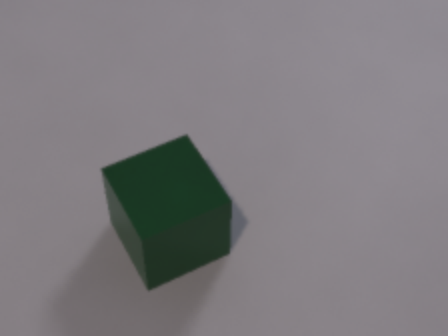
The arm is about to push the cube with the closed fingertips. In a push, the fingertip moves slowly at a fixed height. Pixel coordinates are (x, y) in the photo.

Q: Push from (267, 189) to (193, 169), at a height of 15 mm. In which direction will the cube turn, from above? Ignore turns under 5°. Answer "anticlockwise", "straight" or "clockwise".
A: anticlockwise
